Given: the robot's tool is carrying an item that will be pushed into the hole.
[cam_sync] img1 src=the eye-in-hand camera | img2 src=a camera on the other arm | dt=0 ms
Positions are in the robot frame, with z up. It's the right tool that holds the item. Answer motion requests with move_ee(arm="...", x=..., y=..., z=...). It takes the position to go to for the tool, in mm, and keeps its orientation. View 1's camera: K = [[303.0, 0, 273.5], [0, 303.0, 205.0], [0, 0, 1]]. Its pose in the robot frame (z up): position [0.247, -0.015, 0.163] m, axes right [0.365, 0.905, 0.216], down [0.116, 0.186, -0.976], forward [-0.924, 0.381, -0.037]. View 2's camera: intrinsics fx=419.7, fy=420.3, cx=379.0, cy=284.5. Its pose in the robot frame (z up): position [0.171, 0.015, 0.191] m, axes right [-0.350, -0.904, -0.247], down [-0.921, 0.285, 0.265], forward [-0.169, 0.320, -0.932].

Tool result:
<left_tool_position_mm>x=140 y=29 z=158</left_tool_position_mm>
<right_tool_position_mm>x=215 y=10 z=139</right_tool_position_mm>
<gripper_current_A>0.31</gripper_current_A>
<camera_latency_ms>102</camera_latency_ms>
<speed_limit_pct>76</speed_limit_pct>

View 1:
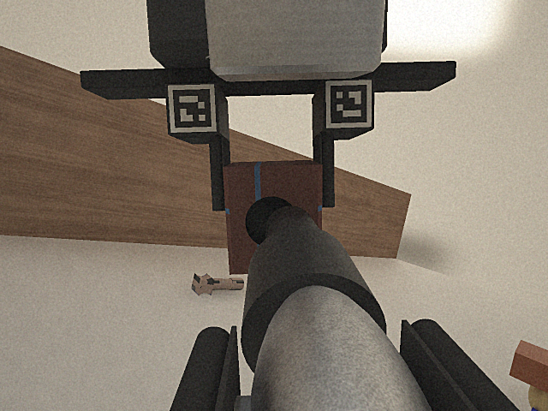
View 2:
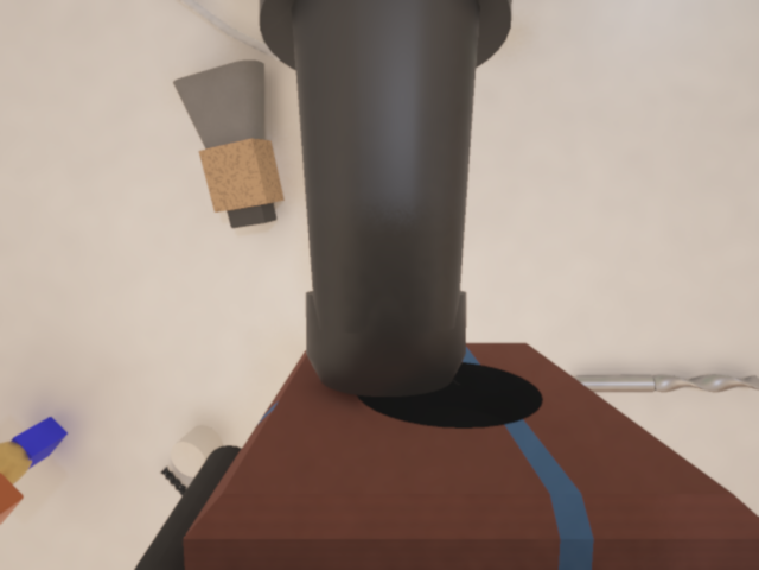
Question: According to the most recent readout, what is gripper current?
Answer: 0.31 A
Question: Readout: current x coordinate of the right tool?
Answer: 215 mm
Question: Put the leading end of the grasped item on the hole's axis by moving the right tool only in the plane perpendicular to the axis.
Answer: move_ee(arm="right", x=213, y=4, z=139)
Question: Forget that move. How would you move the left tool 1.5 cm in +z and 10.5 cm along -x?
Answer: move_ee(arm="left", x=35, y=29, z=173)
